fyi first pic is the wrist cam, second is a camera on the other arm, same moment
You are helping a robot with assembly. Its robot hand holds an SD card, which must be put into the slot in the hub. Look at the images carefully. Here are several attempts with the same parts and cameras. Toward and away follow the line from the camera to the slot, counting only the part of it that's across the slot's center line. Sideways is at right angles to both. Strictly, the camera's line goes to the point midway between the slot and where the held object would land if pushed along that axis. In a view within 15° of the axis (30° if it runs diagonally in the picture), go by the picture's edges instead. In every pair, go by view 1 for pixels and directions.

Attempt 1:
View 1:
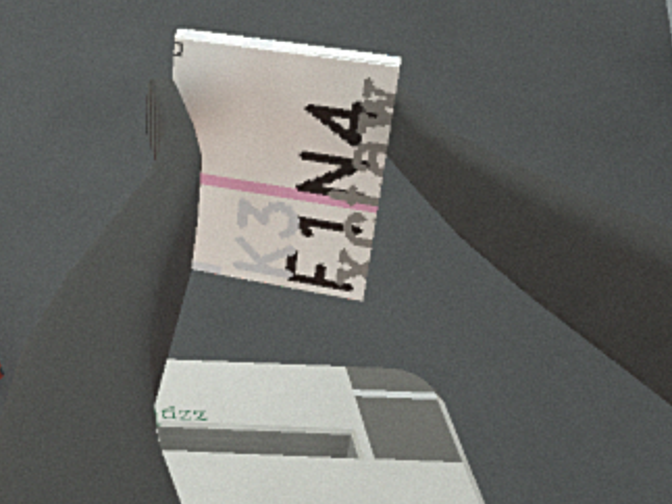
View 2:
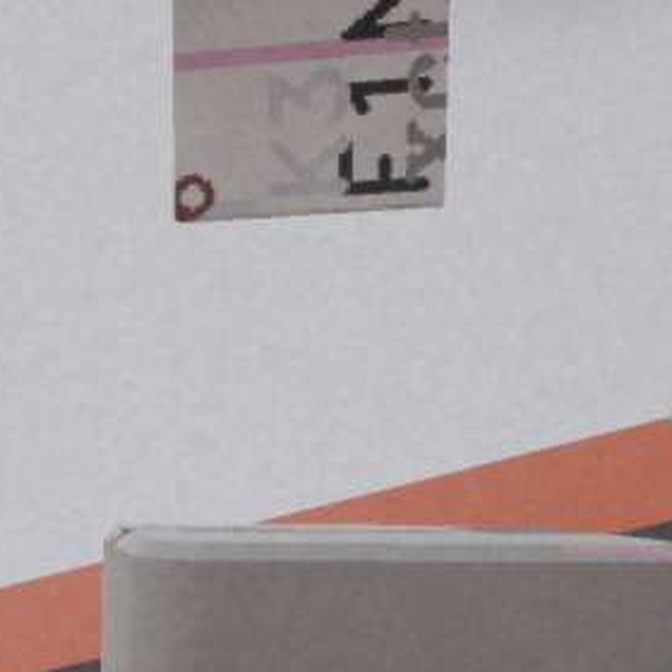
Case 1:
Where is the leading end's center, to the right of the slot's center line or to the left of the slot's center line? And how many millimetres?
2.6 mm left

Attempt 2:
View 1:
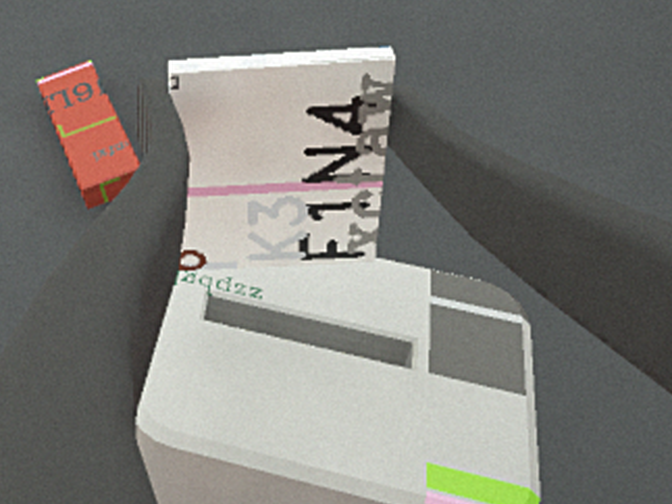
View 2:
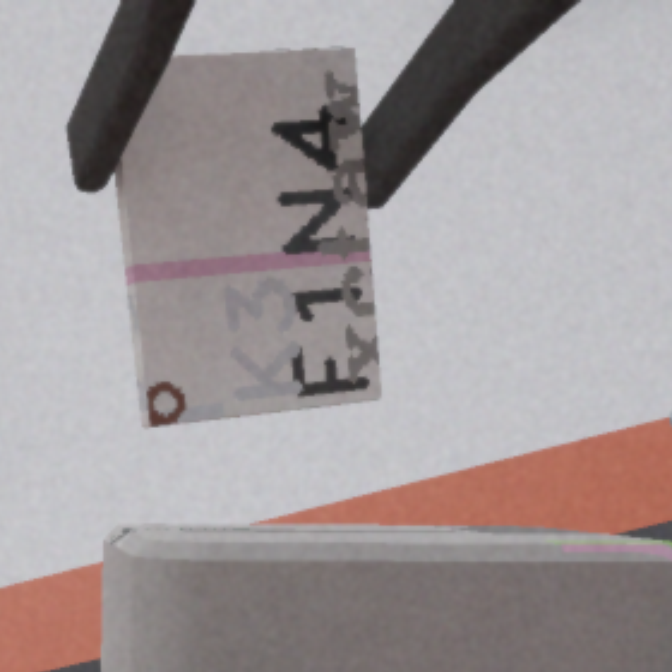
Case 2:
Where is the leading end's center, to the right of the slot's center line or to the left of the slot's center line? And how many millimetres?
6.1 mm left

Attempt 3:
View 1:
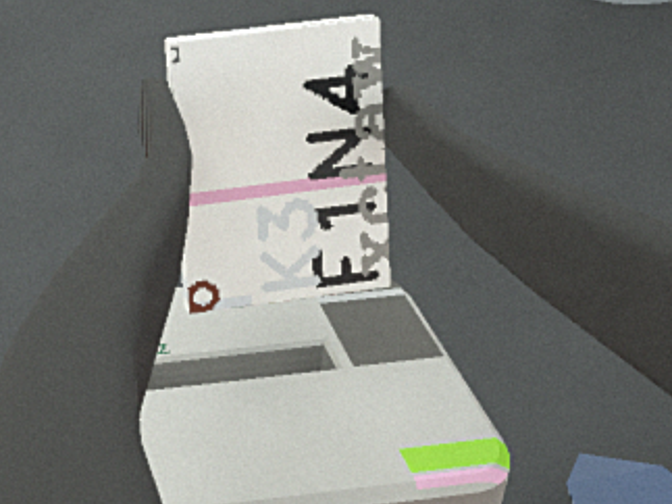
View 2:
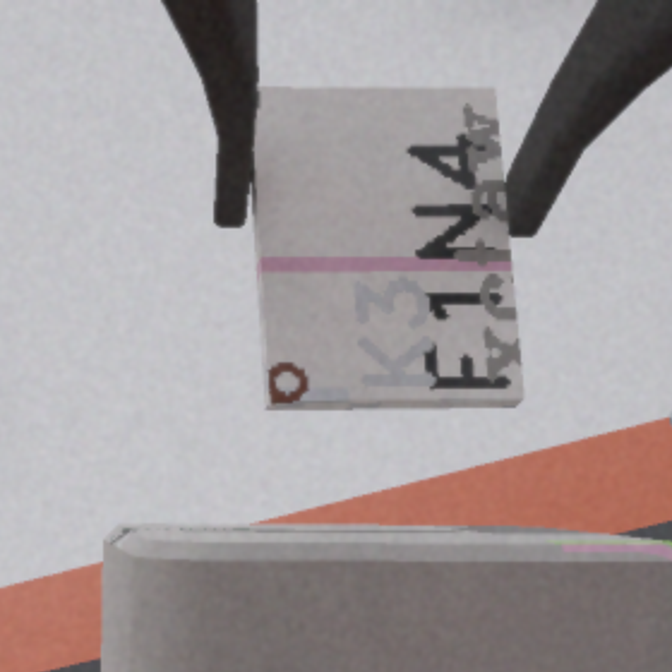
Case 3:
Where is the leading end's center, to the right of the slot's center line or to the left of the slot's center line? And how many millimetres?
6.1 mm right

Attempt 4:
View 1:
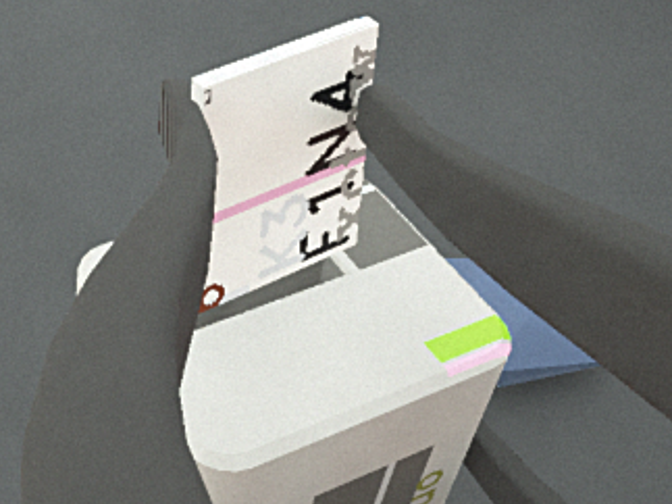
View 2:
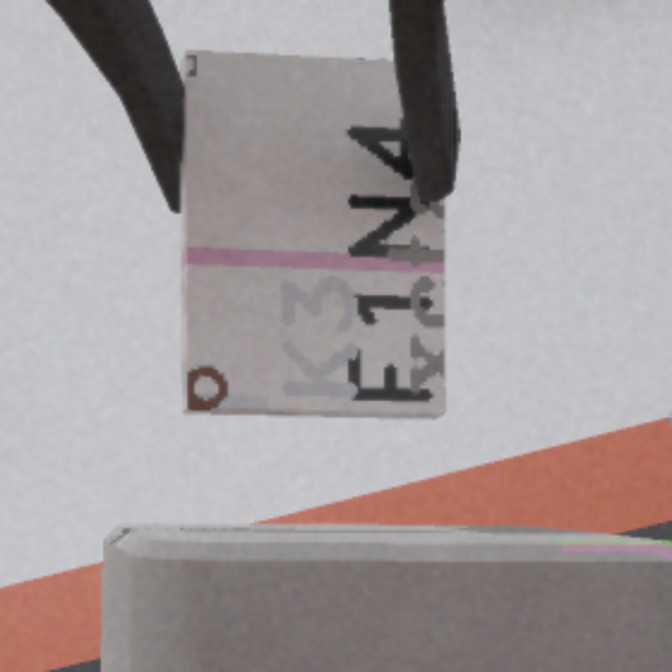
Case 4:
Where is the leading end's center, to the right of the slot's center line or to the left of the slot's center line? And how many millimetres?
1.9 mm right

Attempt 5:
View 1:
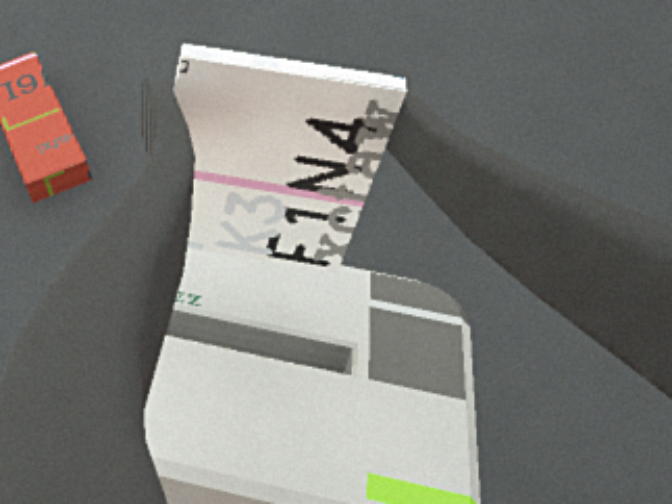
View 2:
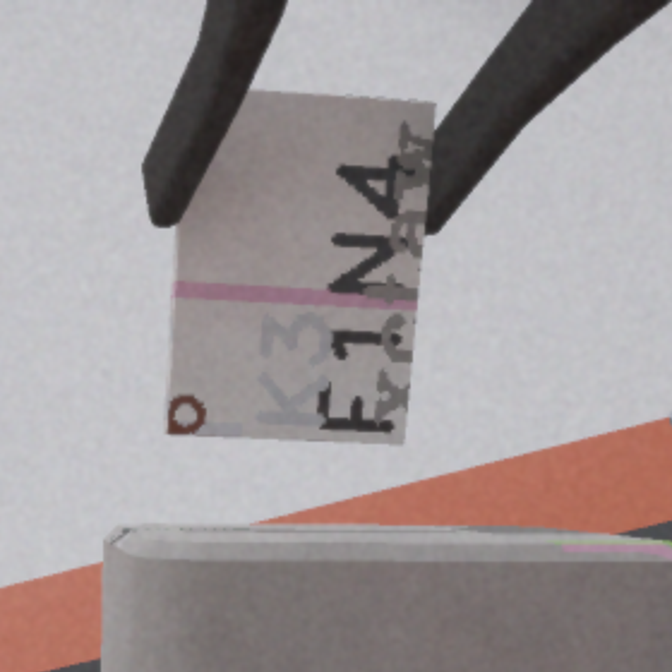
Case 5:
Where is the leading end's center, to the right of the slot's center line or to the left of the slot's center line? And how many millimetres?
3.3 mm left

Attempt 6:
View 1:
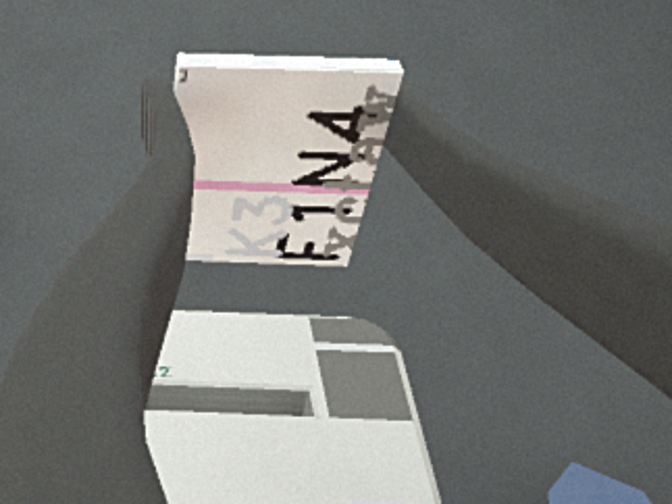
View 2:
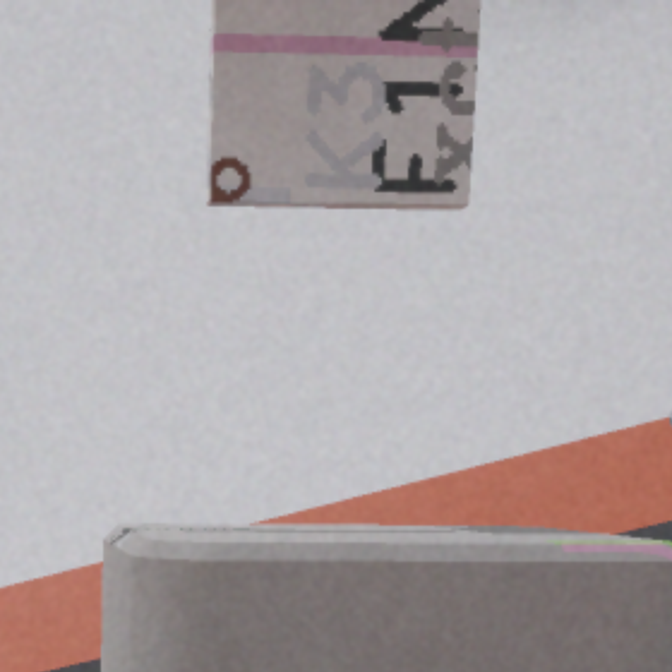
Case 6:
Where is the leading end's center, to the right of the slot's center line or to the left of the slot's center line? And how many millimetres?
0.0 mm
